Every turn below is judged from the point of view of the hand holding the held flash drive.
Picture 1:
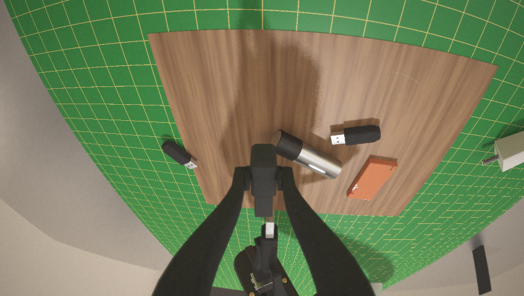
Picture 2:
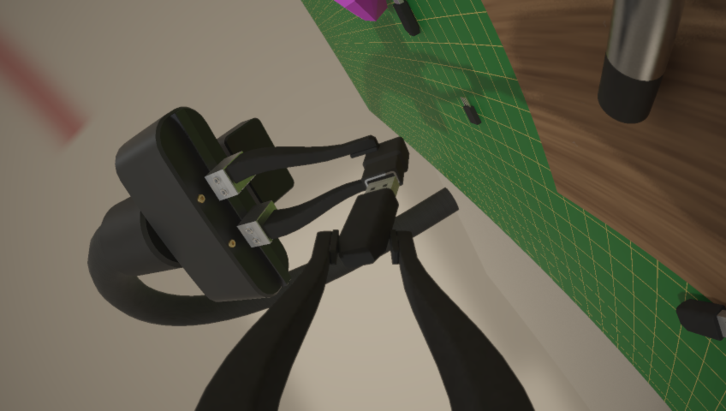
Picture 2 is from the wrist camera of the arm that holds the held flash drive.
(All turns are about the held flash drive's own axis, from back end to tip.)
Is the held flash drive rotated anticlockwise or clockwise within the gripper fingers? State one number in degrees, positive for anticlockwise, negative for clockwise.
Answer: 25.8
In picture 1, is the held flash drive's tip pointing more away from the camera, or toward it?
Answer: toward
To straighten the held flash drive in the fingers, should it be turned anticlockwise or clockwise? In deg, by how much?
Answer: clockwise, 25.8°
